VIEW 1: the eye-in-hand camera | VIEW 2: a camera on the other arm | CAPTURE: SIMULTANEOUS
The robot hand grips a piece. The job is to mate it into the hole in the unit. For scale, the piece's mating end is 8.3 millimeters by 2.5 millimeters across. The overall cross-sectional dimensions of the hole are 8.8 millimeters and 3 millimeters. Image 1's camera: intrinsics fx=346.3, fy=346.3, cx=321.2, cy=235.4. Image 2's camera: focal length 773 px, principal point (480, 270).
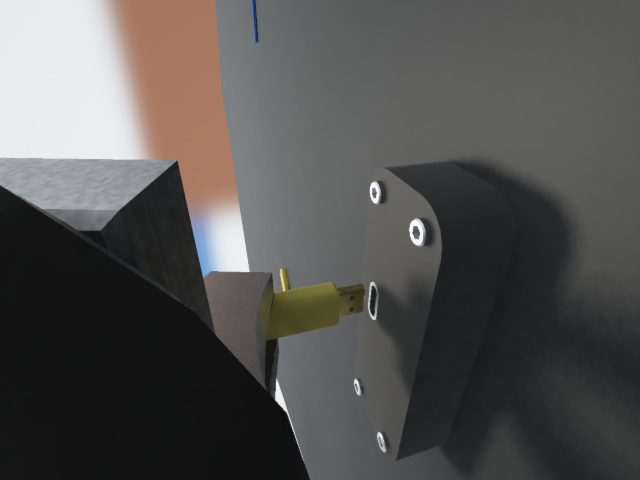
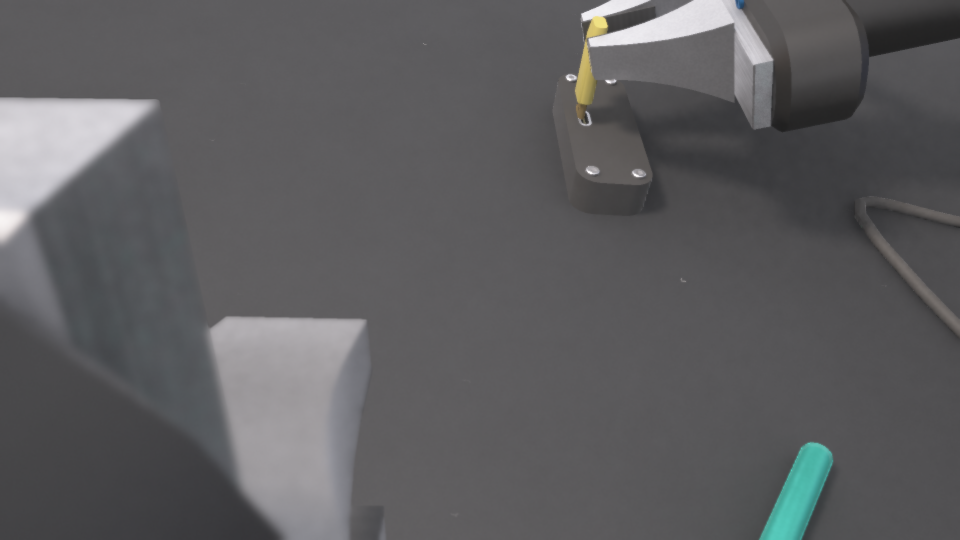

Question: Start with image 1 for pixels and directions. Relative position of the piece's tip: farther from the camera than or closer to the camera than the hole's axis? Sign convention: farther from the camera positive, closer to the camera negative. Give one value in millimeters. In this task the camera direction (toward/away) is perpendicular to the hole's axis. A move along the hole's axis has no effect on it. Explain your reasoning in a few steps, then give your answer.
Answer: Image 1: tip at (362, 297), hole at (373, 301)
Image 2: tip at (579, 113), hole at (584, 118)
Let g be the gap along the axis, d the offset away from image 1's camera, and s the offset downward in image 1
s ≈ -1.3 mm
In image 1 it looks 2.3 mm out along the axis: 0.93 g + 0.36 d = 2.3
In image 2 it looks 1.2 mm out along the axis: 0.86 g - 0.44 d - 0.27 s = 1.2
Solving: g = 1.8 mm, d = 1.7 mm
=> 1.7
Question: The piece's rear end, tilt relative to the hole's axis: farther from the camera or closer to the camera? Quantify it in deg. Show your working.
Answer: Tip at (362, 297)
20 mm back along its center line: (281, 314)
If it were straight, that would be at (281, 314)
The difference has a component of 0.0 px farther from the camera
At about 0.46 px/mm, that's 0.0 / 0.46 = 0.0 mm
Its rear end leans asin(0.0 / 20) = 0° that way
=> 0 degrees
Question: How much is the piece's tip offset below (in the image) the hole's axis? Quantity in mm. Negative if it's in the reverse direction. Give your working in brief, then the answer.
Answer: Tip at (362, 297), hole at (373, 301)
Gap along the axis ≈ 1.9 mm
Pushed straight in, it lands at (369, 296)
Its miss has a component of 5.5 px up in the image
Scale that way ≈ 4.21 px/mm
Offset = 5.5 / 4.21 = 1.3 mm
=> -1.3
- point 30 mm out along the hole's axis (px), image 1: (247, 327)
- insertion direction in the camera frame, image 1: [0.96, -0.15, 0.25]
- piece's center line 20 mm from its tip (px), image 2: (590, 66)
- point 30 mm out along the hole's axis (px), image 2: (600, 45)
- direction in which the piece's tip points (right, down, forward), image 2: [-0.10, 0.72, 0.69]
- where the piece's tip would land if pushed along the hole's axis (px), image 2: (578, 117)
